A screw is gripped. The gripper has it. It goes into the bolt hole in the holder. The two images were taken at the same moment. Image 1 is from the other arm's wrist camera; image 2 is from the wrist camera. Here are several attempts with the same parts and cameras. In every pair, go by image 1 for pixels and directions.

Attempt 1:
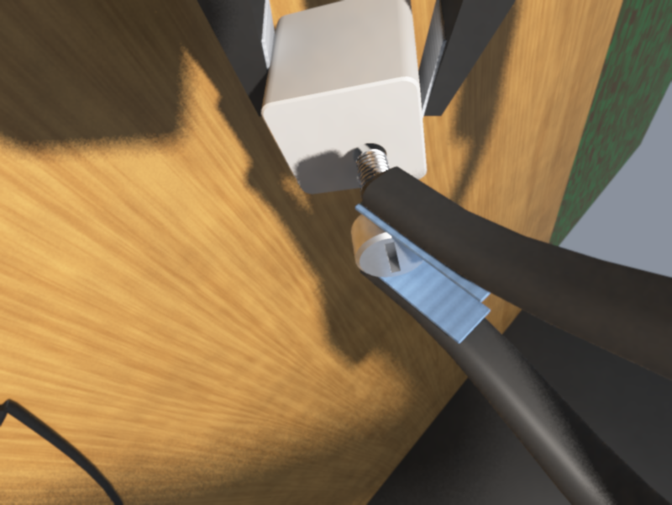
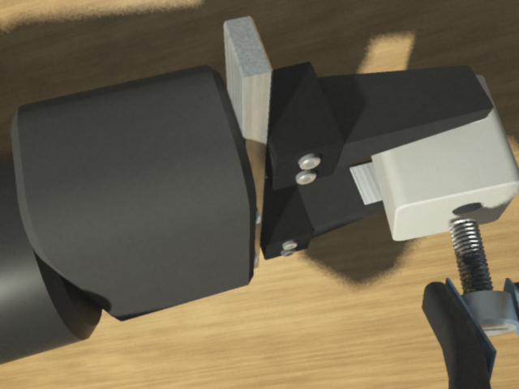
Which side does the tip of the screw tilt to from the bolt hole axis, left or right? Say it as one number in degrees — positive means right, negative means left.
-8

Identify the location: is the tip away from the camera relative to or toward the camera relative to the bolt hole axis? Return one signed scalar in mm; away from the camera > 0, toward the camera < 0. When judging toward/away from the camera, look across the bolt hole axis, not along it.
-2.9

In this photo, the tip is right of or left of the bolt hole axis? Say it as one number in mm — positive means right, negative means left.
0.5

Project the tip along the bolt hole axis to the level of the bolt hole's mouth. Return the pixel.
[371, 147]

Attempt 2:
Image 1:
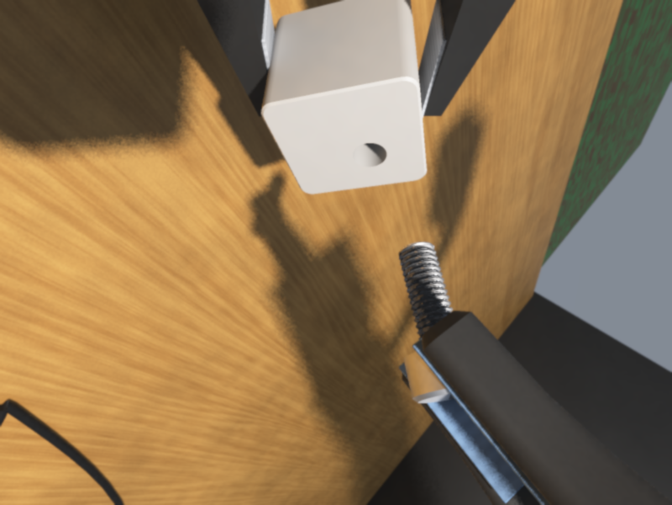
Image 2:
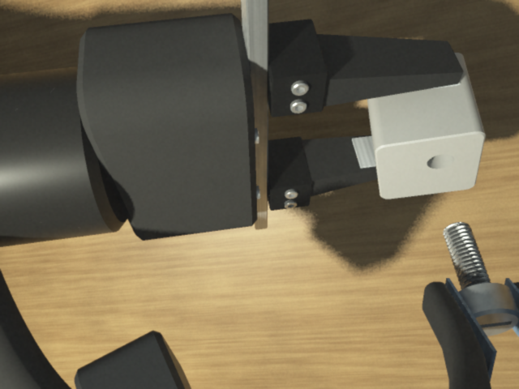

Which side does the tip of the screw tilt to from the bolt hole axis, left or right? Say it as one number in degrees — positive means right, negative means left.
-10

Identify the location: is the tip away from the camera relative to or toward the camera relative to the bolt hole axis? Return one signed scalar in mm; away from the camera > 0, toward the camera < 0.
-2.2

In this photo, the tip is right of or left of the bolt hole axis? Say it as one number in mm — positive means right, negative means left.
9.9

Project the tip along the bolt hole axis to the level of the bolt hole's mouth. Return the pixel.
[408, 146]

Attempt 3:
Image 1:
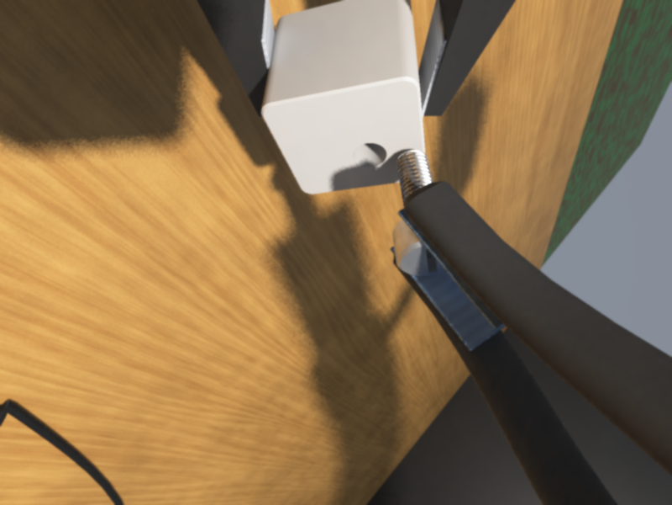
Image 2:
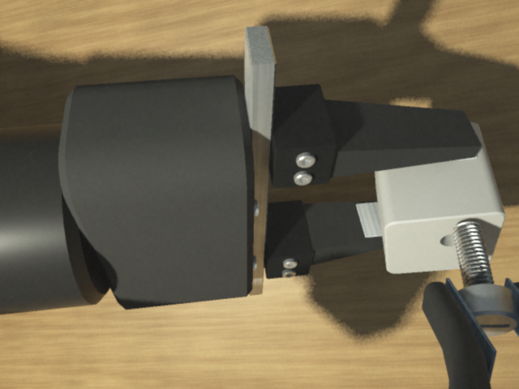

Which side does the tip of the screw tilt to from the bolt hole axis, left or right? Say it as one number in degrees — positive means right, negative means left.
-5

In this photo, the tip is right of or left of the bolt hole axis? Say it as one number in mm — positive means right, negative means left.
10.7

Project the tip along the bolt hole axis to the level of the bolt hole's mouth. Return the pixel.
[411, 154]
